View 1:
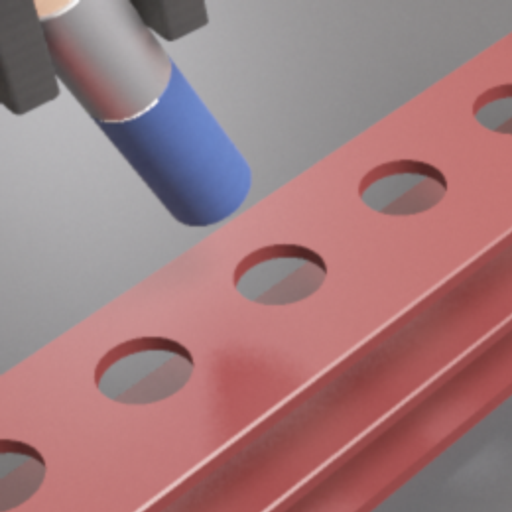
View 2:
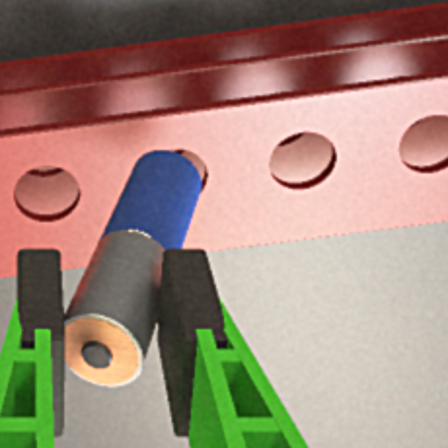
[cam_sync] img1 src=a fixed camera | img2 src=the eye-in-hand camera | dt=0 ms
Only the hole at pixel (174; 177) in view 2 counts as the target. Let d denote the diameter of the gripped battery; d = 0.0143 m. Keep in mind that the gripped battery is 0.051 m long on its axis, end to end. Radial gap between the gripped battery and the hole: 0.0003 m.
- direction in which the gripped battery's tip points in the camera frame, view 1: [0.23, 0.43, 0.87]
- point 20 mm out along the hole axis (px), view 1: (262, 175)
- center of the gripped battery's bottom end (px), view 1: (209, 189)
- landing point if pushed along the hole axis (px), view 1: (224, 259)

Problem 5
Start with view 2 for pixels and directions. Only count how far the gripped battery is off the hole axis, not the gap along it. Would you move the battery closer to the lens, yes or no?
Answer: No
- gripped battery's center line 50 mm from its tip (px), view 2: (97, 352)
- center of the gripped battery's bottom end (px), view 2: (167, 179)
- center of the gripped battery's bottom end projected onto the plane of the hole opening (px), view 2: (156, 142)
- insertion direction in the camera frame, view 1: [-0.01, 0.67, 0.74]

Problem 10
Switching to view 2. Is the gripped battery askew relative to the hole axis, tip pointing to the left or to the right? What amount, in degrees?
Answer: right, 21°

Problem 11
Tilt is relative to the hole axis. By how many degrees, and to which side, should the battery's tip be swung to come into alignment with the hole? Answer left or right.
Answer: 21 degrees, left

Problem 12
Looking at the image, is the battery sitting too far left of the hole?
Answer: Yes

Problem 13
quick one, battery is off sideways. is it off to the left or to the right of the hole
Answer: to the left
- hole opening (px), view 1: (279, 274)
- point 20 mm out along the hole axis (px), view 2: (191, 232)
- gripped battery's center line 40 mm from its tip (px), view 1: (82, 25)

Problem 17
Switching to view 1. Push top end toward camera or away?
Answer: away

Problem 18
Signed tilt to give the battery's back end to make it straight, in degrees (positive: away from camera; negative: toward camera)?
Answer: +12°
